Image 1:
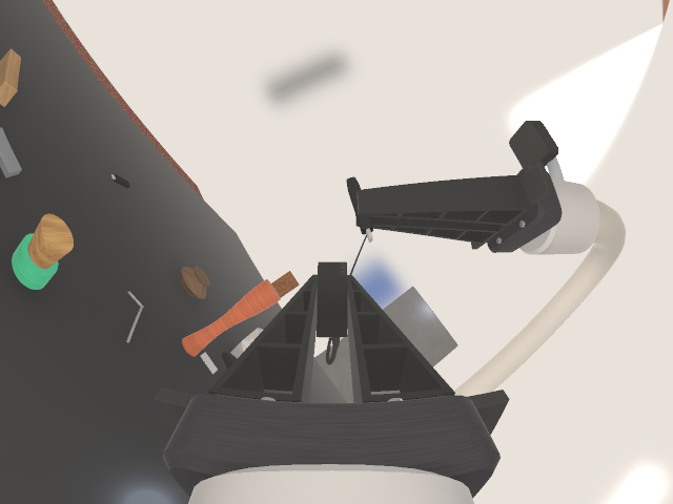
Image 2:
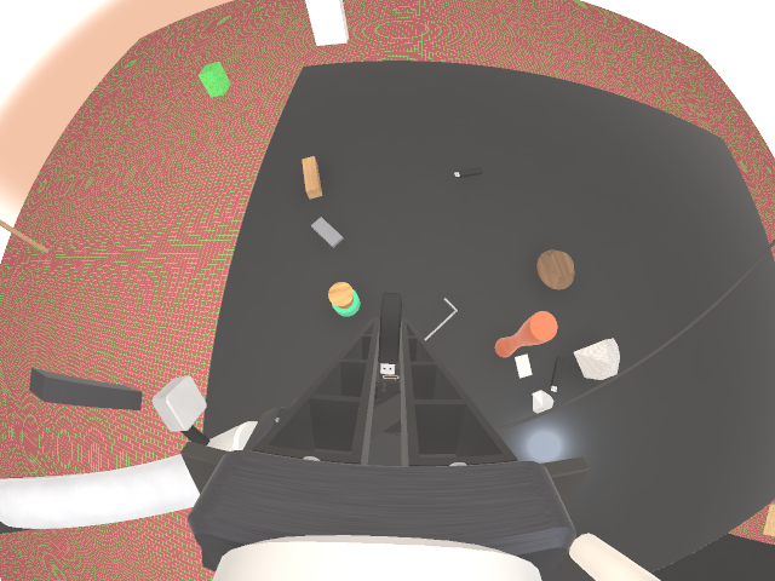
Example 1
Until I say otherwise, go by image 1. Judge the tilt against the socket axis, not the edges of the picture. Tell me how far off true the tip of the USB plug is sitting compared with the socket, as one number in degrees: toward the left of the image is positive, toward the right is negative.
-14.6°

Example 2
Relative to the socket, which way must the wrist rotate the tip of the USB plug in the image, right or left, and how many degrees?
Left, 14.6 degrees

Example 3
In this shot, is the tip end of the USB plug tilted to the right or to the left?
It's tilted to the right.

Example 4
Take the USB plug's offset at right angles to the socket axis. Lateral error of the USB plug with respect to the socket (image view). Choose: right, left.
Right

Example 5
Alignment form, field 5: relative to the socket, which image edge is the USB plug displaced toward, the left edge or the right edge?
Right edge

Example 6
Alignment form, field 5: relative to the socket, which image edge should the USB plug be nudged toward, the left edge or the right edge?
Left edge
